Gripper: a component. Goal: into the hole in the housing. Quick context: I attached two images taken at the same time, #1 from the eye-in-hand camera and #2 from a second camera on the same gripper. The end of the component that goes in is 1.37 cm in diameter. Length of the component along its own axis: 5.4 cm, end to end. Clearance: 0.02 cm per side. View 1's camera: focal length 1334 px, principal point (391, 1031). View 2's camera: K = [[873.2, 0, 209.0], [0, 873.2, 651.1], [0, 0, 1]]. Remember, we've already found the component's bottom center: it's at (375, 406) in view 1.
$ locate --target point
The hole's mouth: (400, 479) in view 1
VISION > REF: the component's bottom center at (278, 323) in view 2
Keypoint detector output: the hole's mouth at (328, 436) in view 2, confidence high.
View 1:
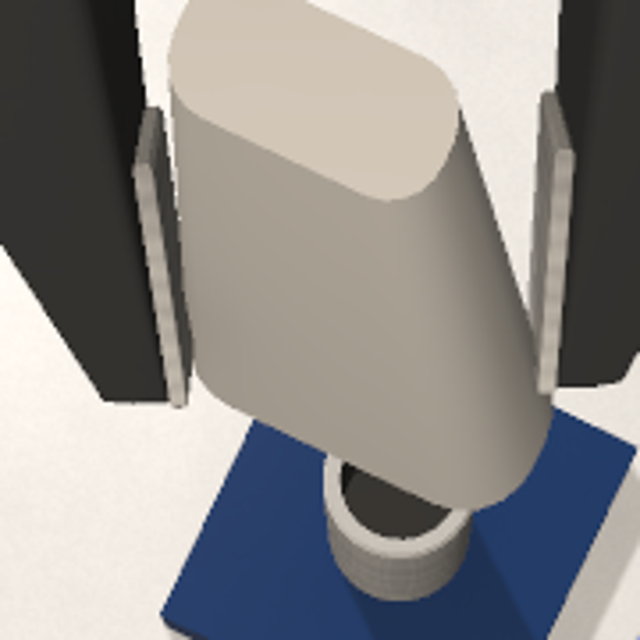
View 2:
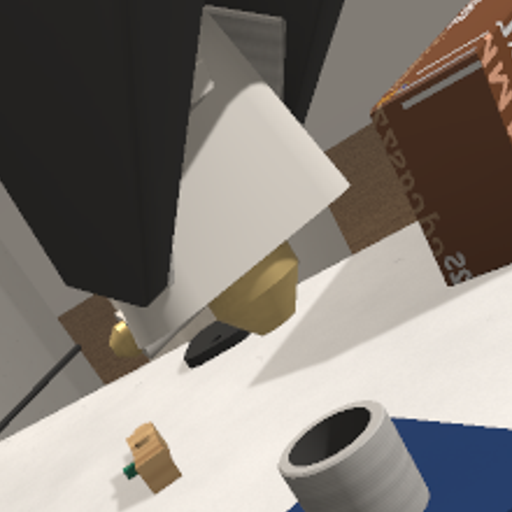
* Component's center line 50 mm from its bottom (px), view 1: (320, 127)
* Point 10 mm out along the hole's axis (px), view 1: (401, 441)
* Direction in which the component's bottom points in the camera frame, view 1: [0.06, -0.10, 0.99]
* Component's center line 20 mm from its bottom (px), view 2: (196, 193)
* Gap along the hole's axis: 17.9 mm
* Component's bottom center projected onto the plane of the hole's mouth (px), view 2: (336, 425)
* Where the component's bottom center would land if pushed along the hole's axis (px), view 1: (377, 478)
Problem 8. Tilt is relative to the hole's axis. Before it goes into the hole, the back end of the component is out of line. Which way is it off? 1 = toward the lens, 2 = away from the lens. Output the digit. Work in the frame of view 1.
1
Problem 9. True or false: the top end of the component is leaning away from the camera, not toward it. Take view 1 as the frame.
False
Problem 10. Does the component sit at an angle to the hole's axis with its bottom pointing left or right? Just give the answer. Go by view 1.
Right
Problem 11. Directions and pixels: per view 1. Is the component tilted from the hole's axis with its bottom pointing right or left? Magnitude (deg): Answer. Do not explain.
Right, 4°
